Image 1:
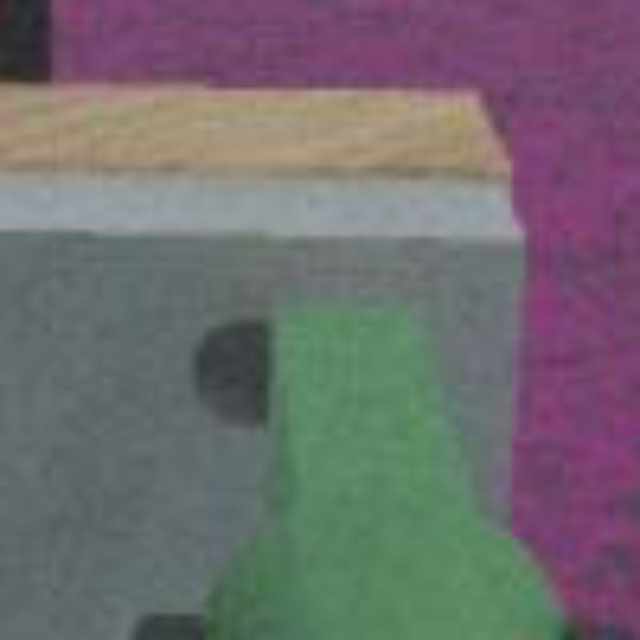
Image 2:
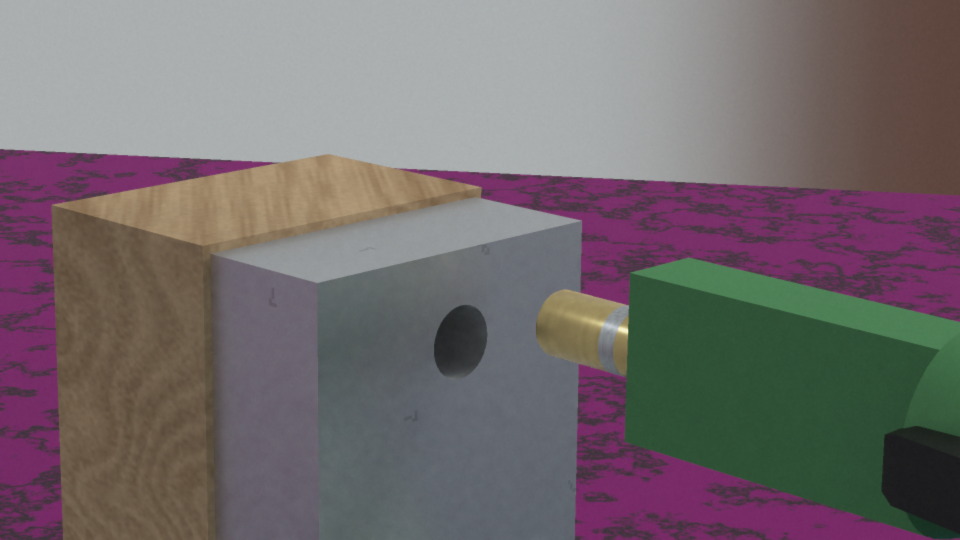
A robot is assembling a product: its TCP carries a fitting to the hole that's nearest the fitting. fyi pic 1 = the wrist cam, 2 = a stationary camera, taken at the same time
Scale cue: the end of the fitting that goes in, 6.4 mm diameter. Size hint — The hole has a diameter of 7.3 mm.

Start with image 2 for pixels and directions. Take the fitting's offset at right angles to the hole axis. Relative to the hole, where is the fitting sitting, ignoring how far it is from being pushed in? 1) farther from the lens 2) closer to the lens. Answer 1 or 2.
1

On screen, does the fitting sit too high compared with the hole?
Yes
